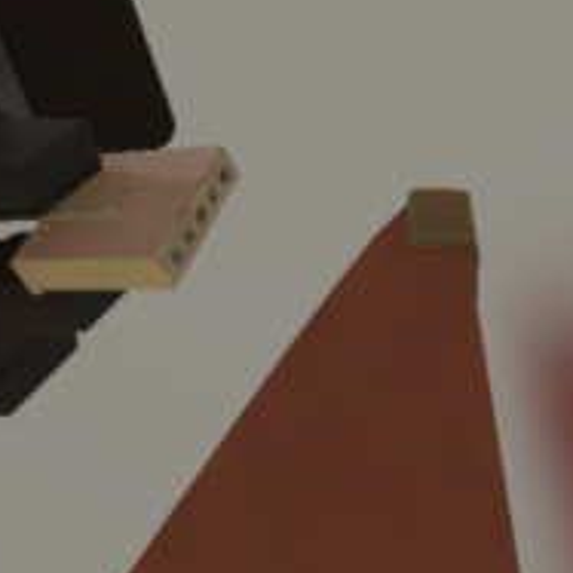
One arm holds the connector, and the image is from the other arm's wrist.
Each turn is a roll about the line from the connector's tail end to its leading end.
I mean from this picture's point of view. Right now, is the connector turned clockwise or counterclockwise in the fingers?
counterclockwise

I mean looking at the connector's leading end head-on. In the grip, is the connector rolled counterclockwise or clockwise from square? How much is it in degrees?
counterclockwise, 15.3 degrees

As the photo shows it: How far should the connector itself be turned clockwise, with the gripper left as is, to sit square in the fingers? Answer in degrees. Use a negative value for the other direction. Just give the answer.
15.3
